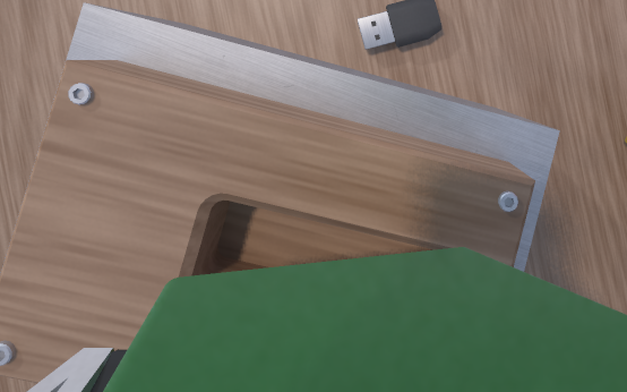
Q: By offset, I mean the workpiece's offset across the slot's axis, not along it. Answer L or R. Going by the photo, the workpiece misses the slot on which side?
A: R
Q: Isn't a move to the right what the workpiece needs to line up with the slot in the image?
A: No
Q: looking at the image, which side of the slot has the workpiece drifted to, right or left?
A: right
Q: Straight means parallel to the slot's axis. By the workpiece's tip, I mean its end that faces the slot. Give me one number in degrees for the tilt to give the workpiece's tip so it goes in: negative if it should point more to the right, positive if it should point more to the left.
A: -13°
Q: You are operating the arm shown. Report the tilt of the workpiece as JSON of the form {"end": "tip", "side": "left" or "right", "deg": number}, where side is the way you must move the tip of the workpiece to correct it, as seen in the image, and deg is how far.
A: {"end": "tip", "side": "right", "deg": 13}
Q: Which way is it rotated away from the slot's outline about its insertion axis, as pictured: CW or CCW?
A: CCW
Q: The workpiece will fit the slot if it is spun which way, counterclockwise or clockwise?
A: clockwise
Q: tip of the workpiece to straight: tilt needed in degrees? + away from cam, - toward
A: -13°
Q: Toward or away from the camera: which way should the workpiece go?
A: Away from the camera
